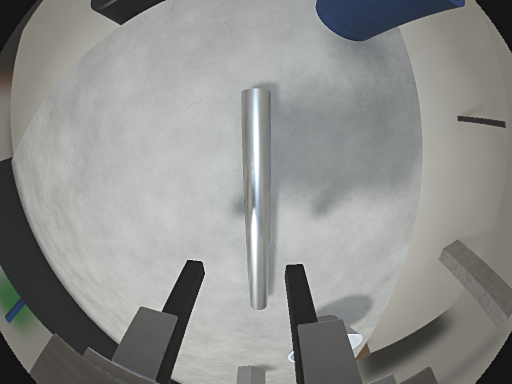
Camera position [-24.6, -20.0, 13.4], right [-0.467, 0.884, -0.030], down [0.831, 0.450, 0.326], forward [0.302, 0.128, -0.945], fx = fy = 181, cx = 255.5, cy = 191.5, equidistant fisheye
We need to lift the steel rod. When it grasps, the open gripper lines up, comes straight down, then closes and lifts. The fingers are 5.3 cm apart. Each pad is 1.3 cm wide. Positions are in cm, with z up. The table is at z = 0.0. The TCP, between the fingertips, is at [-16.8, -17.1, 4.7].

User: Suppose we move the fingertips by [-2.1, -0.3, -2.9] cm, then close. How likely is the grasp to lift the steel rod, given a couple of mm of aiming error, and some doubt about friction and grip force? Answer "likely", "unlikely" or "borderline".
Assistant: unlikely

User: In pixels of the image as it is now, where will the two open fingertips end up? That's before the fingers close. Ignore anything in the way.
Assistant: [220, 220] and [291, 222]
